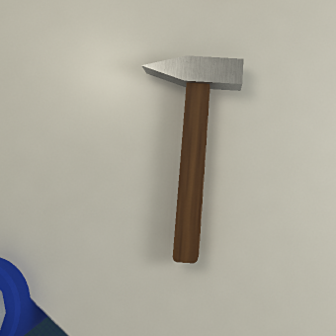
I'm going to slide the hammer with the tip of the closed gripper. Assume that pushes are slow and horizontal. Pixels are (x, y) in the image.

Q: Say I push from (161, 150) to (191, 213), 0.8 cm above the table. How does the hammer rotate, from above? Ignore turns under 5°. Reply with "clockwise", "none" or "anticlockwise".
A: anticlockwise
